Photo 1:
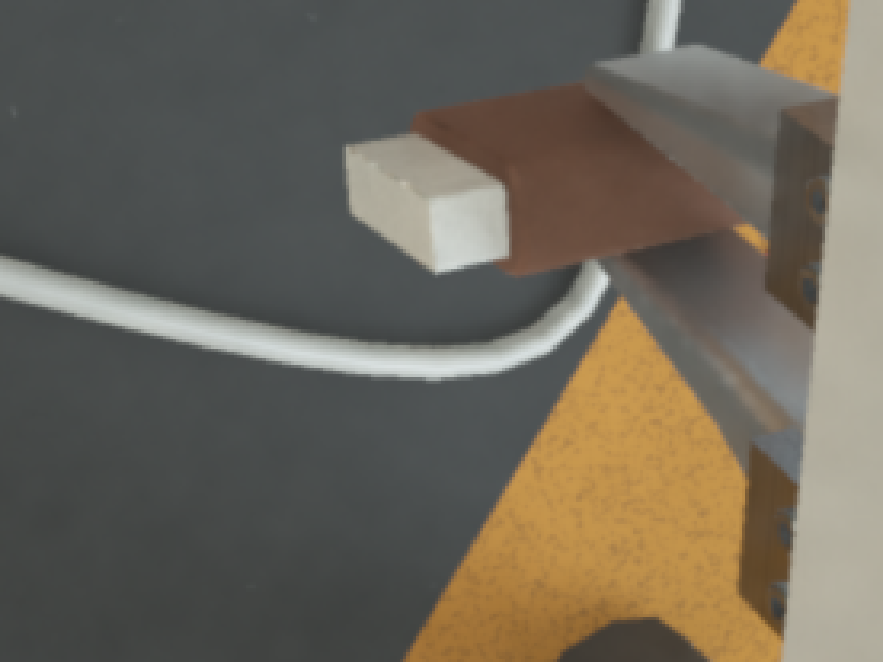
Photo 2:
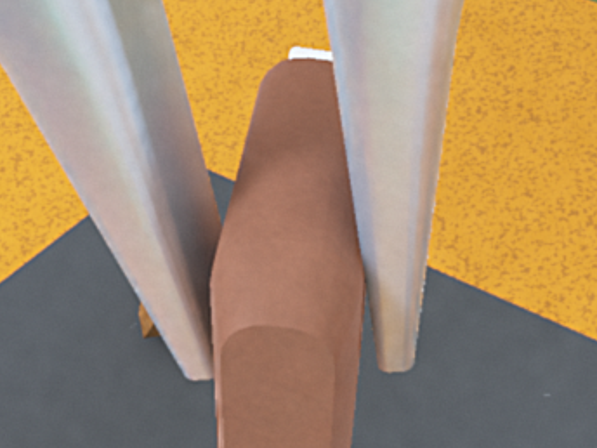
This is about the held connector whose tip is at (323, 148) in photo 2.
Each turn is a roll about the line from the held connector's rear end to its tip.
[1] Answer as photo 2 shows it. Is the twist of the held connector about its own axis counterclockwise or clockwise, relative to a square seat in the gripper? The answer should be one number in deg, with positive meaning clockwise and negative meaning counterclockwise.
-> 11
